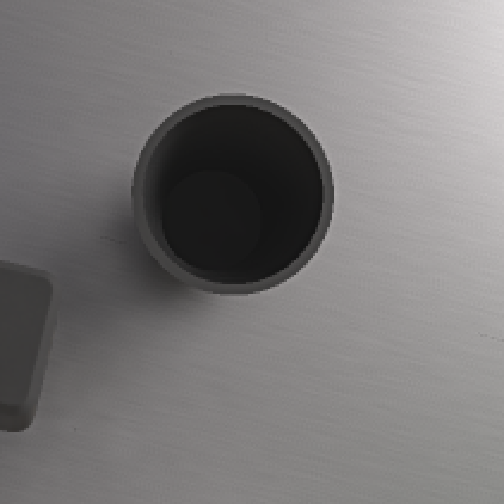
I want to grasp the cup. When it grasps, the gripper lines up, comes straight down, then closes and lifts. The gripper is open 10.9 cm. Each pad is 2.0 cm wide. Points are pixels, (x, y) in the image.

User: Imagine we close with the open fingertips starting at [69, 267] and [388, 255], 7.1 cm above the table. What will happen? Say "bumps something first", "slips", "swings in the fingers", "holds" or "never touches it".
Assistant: holds
